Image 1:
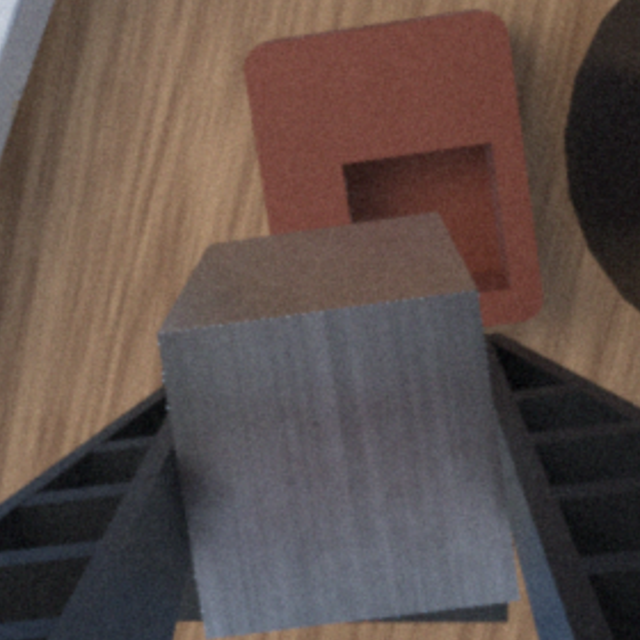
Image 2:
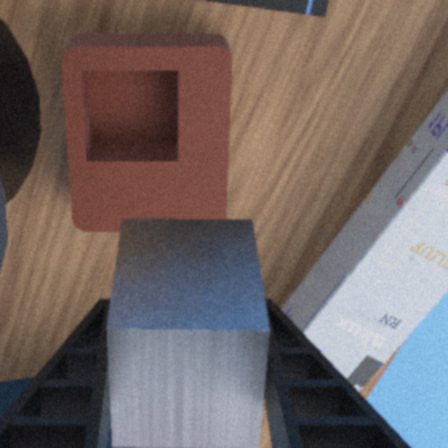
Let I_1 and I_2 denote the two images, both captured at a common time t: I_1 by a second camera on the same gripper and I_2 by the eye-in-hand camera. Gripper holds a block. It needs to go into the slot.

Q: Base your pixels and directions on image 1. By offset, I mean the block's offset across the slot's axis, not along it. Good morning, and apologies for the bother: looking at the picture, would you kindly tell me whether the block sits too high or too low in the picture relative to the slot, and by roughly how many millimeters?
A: Too high, by 4.4 mm
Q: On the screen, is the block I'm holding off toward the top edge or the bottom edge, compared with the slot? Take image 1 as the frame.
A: top
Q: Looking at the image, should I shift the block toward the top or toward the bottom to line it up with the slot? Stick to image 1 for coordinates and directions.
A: Shift it toward the bottom of the image.
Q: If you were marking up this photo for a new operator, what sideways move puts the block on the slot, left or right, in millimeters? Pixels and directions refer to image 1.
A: Right, 16.7 mm
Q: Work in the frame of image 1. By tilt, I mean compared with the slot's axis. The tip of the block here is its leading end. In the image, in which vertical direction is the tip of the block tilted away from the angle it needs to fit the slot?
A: Down
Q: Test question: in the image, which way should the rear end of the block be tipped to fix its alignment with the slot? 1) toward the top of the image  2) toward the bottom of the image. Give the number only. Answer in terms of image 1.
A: 2
